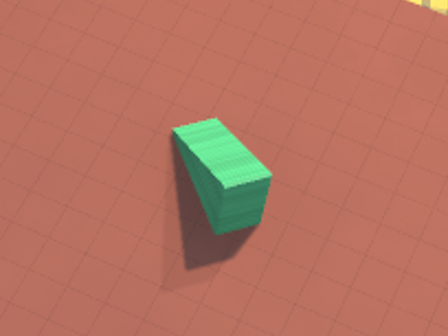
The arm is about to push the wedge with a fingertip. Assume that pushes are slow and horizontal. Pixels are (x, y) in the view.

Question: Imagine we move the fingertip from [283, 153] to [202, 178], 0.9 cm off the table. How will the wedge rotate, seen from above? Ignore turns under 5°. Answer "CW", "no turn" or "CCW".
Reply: CCW
